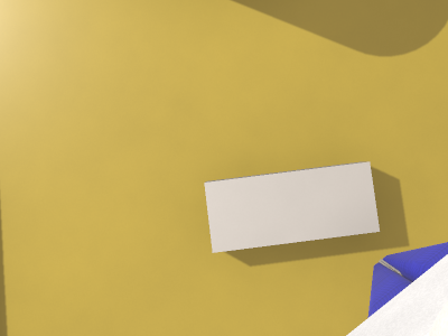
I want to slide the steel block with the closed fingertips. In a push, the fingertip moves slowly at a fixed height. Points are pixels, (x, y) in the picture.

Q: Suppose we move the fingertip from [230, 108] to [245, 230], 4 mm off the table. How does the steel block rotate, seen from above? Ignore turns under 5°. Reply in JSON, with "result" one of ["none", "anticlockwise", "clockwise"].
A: {"result": "anticlockwise"}
